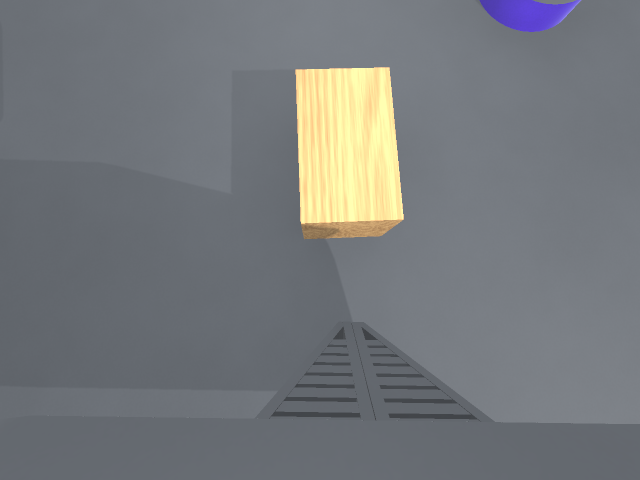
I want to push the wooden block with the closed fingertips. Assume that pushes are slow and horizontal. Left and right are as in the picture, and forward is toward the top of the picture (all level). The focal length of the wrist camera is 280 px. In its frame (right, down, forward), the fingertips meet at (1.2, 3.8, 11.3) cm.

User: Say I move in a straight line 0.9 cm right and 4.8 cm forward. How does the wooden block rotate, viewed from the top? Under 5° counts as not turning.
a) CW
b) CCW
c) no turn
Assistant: b

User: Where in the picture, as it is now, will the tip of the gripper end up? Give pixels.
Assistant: (370, 218)

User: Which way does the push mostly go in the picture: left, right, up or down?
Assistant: up

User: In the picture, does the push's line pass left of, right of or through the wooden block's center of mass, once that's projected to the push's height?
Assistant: Right of it

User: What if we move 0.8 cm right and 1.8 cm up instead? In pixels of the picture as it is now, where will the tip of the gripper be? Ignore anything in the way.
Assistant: (380, 342)
